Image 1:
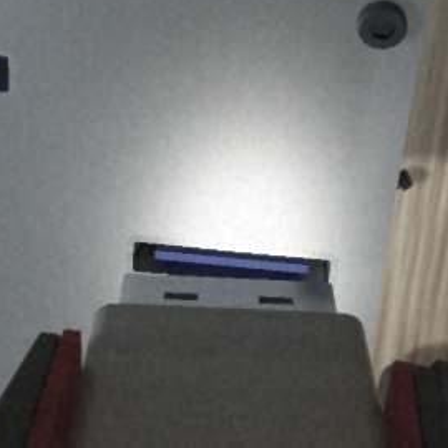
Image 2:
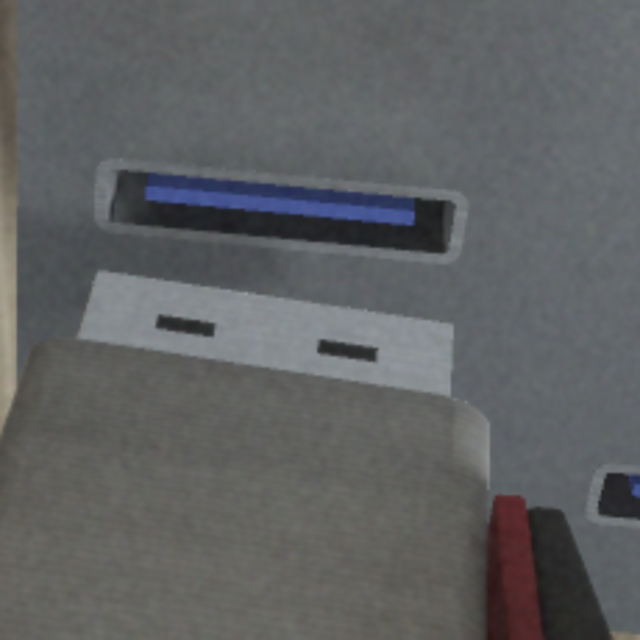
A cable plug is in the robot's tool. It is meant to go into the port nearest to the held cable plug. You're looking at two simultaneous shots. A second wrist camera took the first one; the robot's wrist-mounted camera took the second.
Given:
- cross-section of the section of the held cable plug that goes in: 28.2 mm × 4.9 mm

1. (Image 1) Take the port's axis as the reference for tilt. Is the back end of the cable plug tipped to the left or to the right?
right

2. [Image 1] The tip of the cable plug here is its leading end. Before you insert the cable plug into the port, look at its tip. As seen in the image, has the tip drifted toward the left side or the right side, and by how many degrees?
The left side, 4 degrees

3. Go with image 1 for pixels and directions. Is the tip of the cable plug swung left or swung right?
It's swung left.

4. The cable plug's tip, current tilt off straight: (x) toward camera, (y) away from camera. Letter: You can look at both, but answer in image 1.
y

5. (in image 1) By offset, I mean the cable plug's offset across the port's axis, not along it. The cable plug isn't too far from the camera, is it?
No, it isn't.

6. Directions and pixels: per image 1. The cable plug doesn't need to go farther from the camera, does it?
Yes, it does.
